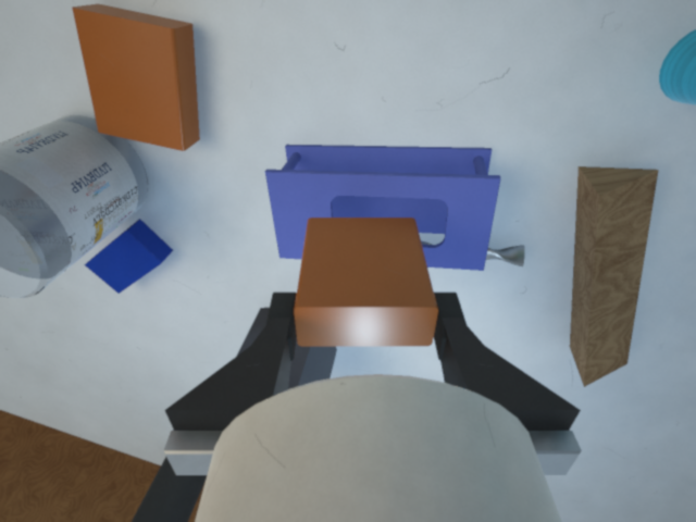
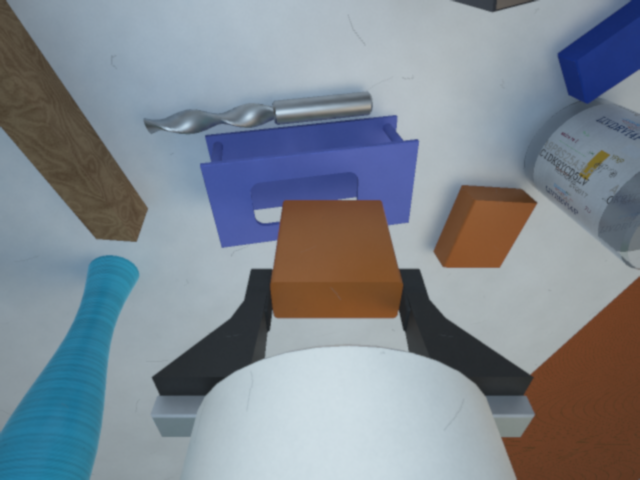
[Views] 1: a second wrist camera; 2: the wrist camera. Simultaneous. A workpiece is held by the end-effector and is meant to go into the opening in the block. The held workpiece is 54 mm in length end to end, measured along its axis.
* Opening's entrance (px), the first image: (387, 222)
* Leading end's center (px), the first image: (361, 236)
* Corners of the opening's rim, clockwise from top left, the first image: (329, 195), (449, 199), (443, 248), (333, 242)
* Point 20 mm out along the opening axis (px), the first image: (383, 246)
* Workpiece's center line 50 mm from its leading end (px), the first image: (365, 318)
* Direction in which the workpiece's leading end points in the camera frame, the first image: [0.00, -0.60, 0.80]
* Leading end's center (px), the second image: (332, 216)
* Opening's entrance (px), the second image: (306, 199)
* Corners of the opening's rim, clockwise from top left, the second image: (248, 183), (358, 170), (357, 214), (256, 227)
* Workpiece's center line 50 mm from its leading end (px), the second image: (335, 292)
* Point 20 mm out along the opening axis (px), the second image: (312, 223)
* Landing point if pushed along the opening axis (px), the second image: (326, 199)
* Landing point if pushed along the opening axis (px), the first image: (365, 218)

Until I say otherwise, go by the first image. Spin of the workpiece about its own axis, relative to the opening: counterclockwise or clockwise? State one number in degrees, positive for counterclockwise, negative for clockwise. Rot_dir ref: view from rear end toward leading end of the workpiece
-2.6

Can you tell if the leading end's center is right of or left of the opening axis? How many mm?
Left, 10.3 mm

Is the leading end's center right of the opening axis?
No

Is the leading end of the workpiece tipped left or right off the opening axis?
Left

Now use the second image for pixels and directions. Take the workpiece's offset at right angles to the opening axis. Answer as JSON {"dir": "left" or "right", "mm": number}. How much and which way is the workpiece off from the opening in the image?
{"dir": "right", "mm": 9.7}

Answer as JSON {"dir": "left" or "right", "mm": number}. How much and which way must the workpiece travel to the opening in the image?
{"dir": "left", "mm": 9.7}
